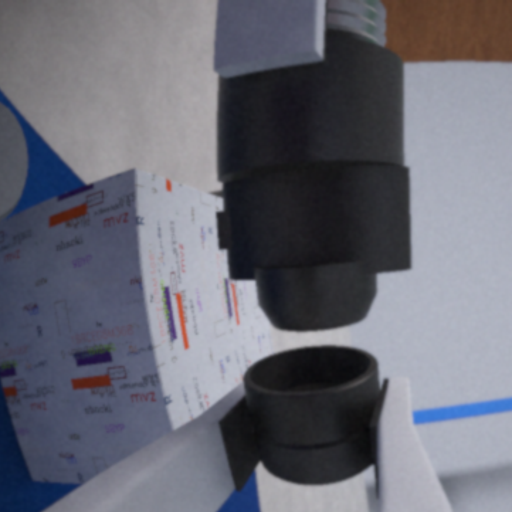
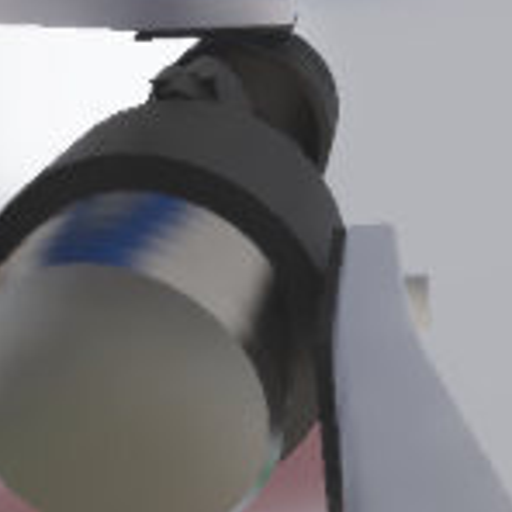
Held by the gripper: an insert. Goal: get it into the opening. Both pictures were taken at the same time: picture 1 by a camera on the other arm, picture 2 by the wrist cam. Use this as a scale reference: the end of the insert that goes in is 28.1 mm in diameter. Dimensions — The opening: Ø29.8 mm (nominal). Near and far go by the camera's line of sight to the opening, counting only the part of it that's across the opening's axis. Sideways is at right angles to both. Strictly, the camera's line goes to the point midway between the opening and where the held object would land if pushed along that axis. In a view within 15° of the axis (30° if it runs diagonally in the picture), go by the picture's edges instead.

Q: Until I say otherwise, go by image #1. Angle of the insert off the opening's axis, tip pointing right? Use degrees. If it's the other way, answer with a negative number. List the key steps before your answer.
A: Tip at x=319, y=318
50 mm back along its center line: x=310, y=102
If it were straight, that would be at x=311, y=101
The difference has a component of 0.8 px left
At about 4.45 px/mm, that's 0.8 / 4.45 = 0.2 mm
Its tail end leans asin(0.2 / 50) = 0° that way
Answer: 0
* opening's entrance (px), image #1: x=309, y=366
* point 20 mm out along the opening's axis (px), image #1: x=301, y=284
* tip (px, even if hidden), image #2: x=229, y=178
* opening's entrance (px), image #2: x=233, y=138
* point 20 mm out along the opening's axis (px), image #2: x=212, y=174
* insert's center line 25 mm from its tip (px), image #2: x=200, y=233
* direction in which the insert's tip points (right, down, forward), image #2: [-0.03, -0.25, 0.97]
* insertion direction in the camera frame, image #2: [-0.03, -0.26, 0.97]
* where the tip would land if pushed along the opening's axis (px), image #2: x=240, y=157
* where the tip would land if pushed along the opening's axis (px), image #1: x=324, y=364
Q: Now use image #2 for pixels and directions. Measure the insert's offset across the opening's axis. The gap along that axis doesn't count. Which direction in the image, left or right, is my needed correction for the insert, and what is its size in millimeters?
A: Left, 2.6 mm
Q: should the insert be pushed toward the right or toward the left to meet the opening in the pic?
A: toward the left
